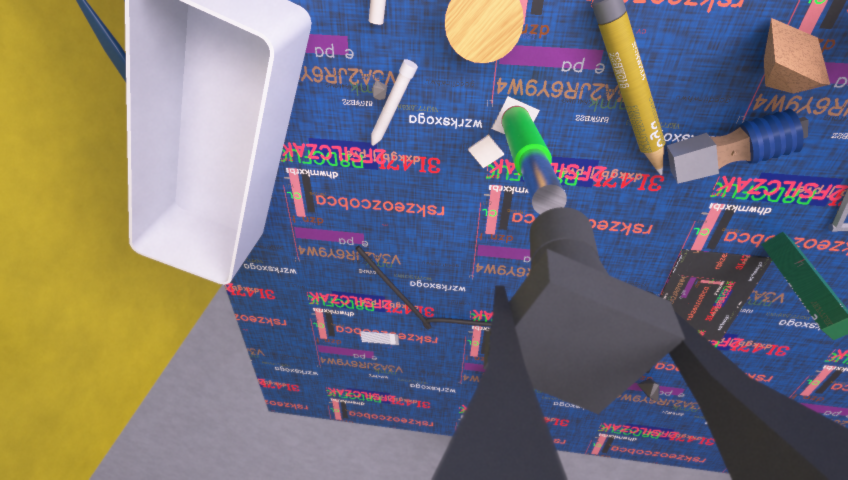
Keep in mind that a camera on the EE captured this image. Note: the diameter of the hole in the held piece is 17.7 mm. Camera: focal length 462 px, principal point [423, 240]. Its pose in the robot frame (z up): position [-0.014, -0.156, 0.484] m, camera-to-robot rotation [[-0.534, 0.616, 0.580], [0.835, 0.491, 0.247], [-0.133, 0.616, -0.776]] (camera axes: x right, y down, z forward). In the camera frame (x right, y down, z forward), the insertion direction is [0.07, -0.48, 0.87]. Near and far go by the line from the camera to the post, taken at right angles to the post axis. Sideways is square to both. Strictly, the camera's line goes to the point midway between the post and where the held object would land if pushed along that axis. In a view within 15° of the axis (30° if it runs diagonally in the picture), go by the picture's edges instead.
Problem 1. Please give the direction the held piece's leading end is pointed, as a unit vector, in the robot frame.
[0.03, 0.06, -1.00]
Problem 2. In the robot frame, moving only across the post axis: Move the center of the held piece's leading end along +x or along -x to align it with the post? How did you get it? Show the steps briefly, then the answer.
Move right ≈ 0.9 mm, along [-0.86, 0.50, -0.13]
Move to the far side ≈ -1.5 mm, along [0.48, 0.87, 0.12]
x: 0.9 × -0.86 + -1.5 × 0.48 = -1.5 mm
=> -x
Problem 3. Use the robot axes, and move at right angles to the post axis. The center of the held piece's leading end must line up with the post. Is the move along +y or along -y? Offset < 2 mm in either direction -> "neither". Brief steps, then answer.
Move right ≈ 0.9 mm, along [-0.86, 0.50, -0.13]
Move to the far side ≈ -1.5 mm, along [0.48, 0.87, 0.12]
y: 0.9 × 0.5 + -1.5 × 0.87 = -0.9 mm
=> neither
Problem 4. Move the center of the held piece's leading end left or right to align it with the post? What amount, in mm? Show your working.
Leading end at [560, 232], post at [549, 200]
Gap along the axis ≈ 30.1 mm
Pushed straight on, it lands at [548, 203]
Its miss has a component of 1.9 px left
Scale that way ≈ 2.15 px/mm
Offset = 1.9 / 2.15 = 0.9 mm
=> right, 0.9 mm
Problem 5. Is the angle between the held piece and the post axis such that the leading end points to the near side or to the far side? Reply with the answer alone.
near side
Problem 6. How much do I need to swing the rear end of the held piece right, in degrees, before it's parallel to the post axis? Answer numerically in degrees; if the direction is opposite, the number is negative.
8
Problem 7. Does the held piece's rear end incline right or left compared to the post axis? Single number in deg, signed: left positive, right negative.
8
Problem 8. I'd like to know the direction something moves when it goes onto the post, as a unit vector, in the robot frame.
[0.17, 0.04, -0.98]
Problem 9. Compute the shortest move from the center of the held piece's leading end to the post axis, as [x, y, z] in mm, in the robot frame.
[-1.5, -0.8, -0.3]
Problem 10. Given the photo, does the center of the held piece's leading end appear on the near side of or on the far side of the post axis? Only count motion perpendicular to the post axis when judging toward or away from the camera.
far side
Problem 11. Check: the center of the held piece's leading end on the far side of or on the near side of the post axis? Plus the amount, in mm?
far side, 1.5 mm
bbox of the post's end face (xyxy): [532, 184, 566, 215]
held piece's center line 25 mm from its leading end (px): [565, 269]
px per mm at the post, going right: 2.2
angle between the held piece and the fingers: 11°
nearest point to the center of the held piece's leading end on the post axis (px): [561, 229]
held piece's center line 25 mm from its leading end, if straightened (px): [572, 263]
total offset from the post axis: 1.7 mm
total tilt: 8°
